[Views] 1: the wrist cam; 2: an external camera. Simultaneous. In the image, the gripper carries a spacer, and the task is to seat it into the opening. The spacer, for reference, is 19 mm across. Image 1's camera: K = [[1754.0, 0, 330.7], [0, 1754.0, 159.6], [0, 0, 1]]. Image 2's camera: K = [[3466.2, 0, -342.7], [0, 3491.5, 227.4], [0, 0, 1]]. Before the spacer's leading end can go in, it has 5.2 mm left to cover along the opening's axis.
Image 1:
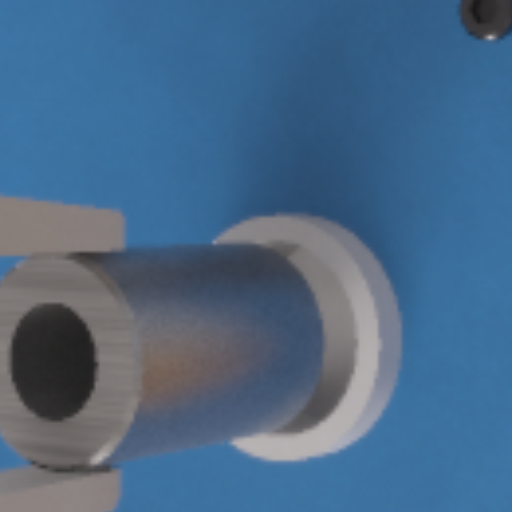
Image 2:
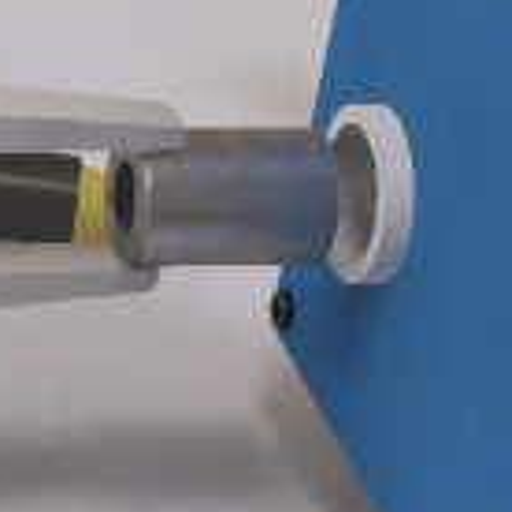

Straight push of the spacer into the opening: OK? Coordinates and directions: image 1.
Yes. It's lined up and straight, so guide it straight in.

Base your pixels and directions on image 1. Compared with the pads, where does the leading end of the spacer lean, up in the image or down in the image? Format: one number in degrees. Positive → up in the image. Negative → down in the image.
0
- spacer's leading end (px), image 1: (244, 338)
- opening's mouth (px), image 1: (275, 338)
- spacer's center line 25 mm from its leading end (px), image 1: (71, 359)
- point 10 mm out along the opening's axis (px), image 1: (215, 345)
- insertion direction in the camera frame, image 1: [0.55, 0.01, 0.83]
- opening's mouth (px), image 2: (350, 194)
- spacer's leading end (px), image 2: (314, 196)
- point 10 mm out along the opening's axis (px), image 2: (282, 194)
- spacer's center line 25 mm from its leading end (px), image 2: (141, 196)
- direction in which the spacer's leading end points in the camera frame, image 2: [0.98, 0.00, 0.18]
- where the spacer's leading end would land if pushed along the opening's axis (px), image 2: (350, 196)
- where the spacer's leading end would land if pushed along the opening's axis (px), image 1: (275, 334)
